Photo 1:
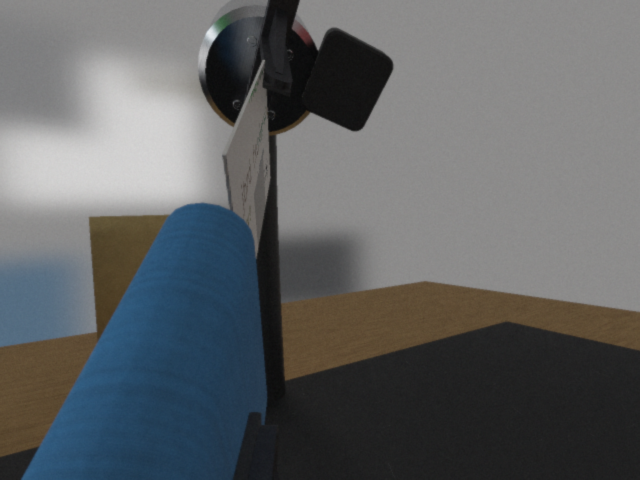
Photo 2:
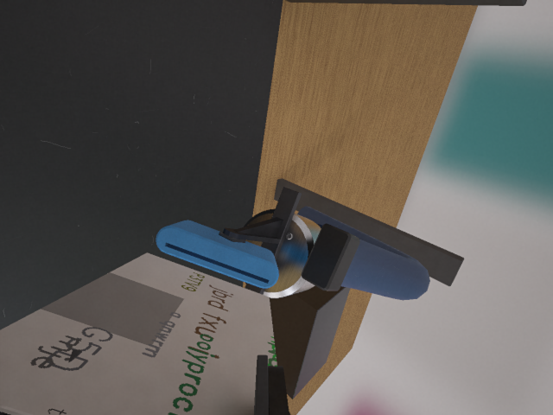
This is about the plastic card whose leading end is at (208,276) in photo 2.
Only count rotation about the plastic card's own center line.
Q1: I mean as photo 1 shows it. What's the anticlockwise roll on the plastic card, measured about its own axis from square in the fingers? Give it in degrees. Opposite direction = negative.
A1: 18
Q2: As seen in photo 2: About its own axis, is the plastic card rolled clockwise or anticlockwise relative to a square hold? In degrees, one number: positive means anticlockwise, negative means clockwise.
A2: -18
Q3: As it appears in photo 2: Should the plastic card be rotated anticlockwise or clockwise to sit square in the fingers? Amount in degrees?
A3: 18 deg anticlockwise
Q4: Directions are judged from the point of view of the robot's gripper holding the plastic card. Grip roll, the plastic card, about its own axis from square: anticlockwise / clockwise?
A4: clockwise
